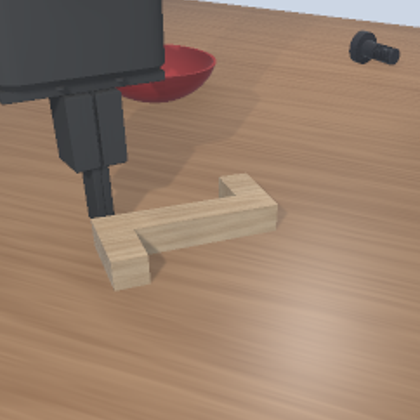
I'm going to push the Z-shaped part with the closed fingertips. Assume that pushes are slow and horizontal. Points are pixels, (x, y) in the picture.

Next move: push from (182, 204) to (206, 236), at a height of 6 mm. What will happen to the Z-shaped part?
It slides, and turns clockwise by about 20° (seen from above).
